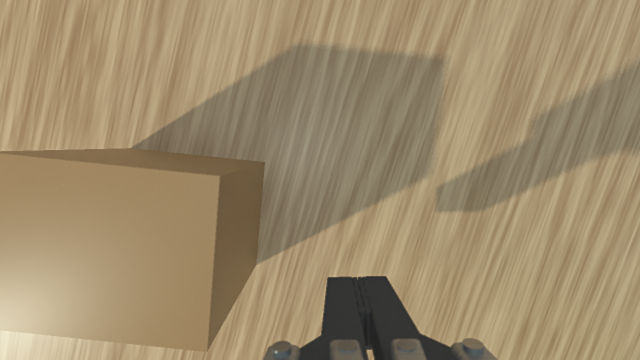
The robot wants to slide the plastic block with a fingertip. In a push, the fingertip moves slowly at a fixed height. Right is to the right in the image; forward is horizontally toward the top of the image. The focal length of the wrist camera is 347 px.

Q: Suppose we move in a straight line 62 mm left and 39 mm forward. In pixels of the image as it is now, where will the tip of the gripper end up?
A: (186, 188)

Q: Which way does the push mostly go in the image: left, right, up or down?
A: left

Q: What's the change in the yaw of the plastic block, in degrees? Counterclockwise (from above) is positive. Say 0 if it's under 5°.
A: 25

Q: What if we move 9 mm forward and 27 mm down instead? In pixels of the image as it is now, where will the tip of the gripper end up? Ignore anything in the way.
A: (351, 247)

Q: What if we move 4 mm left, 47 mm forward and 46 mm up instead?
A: (359, 180)
